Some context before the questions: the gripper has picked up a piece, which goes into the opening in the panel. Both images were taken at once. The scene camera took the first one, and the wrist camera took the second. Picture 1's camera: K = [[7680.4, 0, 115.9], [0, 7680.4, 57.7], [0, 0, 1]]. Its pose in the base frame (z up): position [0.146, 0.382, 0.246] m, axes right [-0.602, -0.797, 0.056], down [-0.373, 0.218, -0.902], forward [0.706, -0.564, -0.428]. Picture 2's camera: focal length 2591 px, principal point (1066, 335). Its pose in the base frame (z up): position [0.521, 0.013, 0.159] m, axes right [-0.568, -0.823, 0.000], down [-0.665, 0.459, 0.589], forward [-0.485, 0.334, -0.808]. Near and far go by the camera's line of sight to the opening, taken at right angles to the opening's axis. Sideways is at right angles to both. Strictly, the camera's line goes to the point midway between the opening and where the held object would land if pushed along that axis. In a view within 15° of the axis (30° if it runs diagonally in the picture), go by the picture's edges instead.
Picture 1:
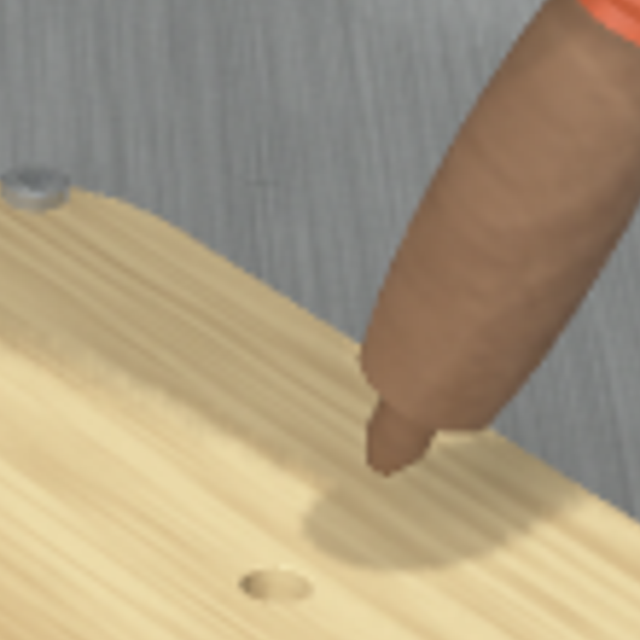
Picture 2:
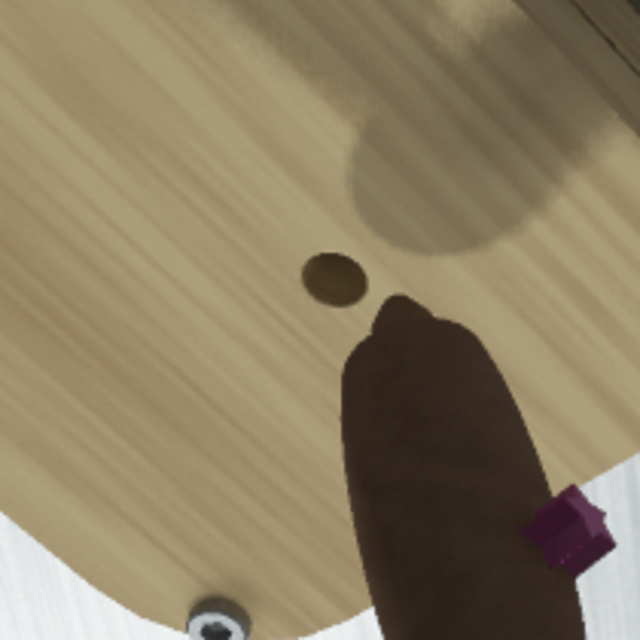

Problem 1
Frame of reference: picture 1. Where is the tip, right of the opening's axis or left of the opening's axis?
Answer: right
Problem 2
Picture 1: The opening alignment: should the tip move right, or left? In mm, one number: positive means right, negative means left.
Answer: -5.9
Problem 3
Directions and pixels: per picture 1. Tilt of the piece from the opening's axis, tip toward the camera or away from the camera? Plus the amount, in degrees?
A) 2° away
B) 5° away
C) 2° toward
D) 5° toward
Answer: B
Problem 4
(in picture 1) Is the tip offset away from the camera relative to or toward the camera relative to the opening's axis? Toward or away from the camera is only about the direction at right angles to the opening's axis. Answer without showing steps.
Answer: away
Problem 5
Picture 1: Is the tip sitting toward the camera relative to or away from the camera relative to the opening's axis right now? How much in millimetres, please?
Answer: away, 3.5 mm
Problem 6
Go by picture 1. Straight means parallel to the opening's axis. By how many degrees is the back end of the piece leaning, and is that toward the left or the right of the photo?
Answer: 21°, toward the right.
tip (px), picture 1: (380, 465)
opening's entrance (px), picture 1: (276, 584)
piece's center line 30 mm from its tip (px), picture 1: (591, 94)
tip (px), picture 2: (397, 305)
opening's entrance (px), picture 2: (334, 280)
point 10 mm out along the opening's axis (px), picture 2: (299, 367)
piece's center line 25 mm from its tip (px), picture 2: (470, 574)
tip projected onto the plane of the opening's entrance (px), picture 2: (418, 245)
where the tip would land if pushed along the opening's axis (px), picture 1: (372, 564)
